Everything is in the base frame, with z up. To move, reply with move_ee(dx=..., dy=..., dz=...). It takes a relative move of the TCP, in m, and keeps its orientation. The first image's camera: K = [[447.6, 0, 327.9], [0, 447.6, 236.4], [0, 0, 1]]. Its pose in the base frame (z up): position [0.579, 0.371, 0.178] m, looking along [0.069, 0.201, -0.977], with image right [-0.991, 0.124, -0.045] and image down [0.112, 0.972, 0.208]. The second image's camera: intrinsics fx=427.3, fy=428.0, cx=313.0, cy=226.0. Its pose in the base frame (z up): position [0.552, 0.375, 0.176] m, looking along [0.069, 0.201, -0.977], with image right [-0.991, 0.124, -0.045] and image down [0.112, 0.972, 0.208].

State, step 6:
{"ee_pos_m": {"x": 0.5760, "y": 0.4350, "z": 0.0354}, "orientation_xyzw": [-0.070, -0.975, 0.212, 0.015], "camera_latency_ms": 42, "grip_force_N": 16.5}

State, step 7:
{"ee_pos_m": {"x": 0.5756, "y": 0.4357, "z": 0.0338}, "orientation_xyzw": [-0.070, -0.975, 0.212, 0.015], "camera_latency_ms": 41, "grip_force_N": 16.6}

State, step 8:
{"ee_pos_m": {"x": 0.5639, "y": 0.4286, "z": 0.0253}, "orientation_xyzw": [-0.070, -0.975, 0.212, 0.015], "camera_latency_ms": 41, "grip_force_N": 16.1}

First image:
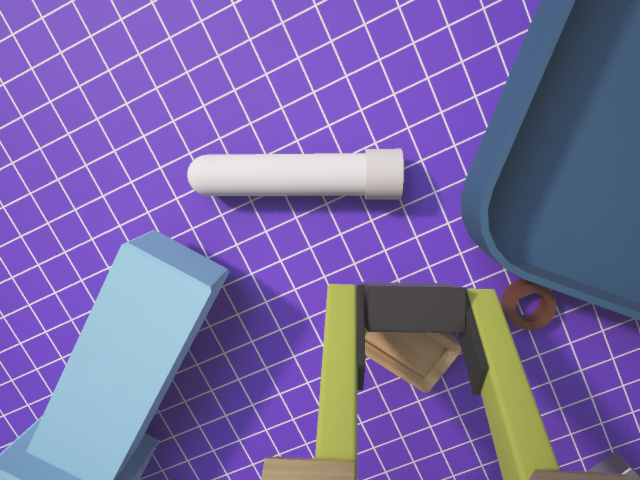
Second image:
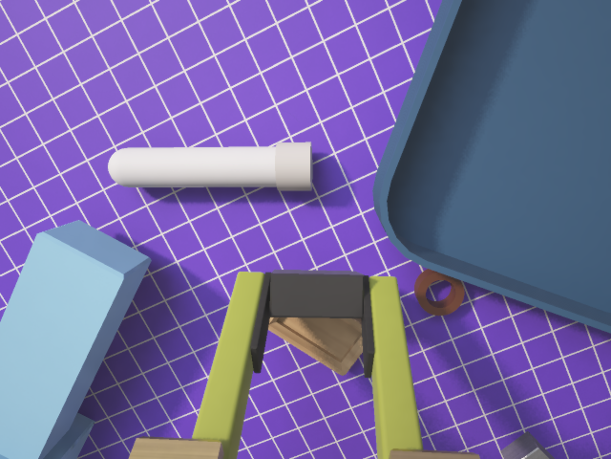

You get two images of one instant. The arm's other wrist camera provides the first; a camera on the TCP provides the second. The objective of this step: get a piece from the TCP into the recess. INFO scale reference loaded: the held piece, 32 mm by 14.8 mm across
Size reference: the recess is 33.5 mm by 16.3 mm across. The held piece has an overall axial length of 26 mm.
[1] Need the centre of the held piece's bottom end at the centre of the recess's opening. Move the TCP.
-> move_ee(dx=0.0009, dy=0.0205, dz=-0.0059)
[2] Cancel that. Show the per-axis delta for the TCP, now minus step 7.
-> {"x": -0.0117, "y": -0.0071, "z": -0.0085}
